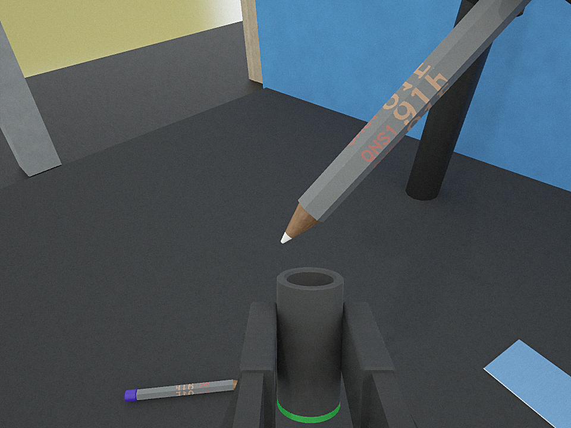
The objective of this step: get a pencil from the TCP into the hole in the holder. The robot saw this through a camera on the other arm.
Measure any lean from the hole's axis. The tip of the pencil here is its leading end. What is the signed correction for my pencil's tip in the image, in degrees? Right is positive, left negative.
41°

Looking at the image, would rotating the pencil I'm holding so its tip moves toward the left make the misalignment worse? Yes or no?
Yes

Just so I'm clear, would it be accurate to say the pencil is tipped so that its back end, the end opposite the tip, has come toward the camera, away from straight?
Yes

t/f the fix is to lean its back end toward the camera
false

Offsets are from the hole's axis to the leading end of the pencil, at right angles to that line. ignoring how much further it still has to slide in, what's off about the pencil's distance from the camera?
it's too close

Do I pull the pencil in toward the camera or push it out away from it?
Push it out away from the camera, 3.7 mm.

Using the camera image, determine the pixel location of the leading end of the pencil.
(281, 242)

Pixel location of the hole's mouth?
(310, 277)

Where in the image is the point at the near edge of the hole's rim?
(310, 285)

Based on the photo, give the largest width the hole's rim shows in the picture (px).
47 px

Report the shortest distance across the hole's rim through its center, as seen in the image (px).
15 px

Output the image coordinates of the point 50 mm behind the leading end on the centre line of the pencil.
(403, 110)

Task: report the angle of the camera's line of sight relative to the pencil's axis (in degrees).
74°

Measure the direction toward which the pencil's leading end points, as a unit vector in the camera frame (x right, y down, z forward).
[-0.66, 0.72, 0.22]

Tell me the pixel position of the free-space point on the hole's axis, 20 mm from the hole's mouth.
(311, 213)

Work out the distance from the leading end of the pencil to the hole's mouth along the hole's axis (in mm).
11.9 mm

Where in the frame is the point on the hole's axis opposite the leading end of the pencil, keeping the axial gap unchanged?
(310, 239)

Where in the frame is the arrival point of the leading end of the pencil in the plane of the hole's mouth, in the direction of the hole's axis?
(281, 280)
